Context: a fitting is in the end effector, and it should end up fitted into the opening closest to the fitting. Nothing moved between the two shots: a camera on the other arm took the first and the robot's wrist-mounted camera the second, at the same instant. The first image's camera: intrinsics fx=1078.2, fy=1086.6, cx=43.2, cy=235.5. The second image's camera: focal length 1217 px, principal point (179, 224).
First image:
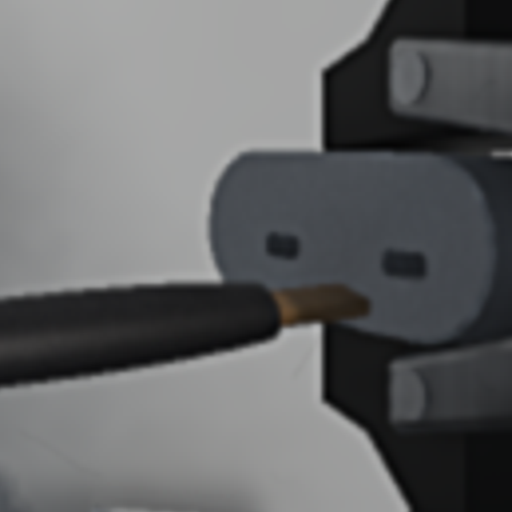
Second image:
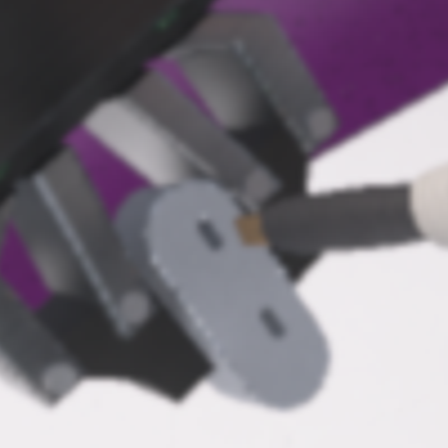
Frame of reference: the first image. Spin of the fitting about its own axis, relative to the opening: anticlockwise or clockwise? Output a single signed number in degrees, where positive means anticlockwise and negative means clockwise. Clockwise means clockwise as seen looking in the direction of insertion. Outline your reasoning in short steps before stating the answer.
Across its tip, its midline runs from (351, 309) to (354, 289)
Matched to the opening, that would run from (353, 310) to (353, 289)
So it's rolled about 12° clockwise
So: -12

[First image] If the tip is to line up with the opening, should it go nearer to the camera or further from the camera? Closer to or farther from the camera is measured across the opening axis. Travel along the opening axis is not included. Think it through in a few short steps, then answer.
The first image: tip at (353, 299), opening at (404, 265)
The second image: tip at (242, 231), opening at (210, 235)
Let g be the gap along the axis, d the offset away from the first image's camera, and s the offset downward in the first image
s ≈ 2.8 mm
In the first image it looks 4.3 mm out along the axis: 0.73 g + 0.68 d - 0.01 s = 4.3
In the second image it looks -0.4 mm across the axis (down is positive): 0.72 d - 0.69 s = -0.4
Solving: g = 3.9 mm, d = 2.1 mm
So: nearer

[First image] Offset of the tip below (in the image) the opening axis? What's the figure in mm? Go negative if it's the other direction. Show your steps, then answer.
Tip at (353, 299), opening at (404, 265)
Gap along the axis ≈ 3.9 mm
Pushed straight in, it lands at (387, 298)
Its miss has a component of 32.7 px toward the bottom of the picture
Scale that way ≈ 11.53 px/mm
Offset = 32.7 / 11.53 = 2.8 mm
So: 2.8

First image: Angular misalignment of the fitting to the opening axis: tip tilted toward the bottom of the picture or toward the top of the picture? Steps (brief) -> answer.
Tip at (353, 299)
30 mm back along its center line: (38, 338)
If it were straight, that would be at (39, 312)
The difference has a component of 25.4 px toward the bottom of the picture
At about 13.41 px/mm, that's 25.4 / 13.41 = 1.9 mm
Its back end leans asin(1.9 / 30) = 4° that way, so its tip points toward the top of the picture
So: up

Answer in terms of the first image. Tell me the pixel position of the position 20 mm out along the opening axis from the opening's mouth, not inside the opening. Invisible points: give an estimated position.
(209, 270)

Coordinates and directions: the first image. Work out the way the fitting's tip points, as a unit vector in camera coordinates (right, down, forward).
[0.91, -0.07, 0.41]

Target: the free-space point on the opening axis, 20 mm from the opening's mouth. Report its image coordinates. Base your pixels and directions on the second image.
(268, 232)

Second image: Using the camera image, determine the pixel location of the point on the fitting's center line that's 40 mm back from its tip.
(399, 214)

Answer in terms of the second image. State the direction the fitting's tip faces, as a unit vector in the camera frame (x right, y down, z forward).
[-0.42, 0.06, 0.91]

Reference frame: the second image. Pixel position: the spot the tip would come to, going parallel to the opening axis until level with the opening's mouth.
(231, 231)
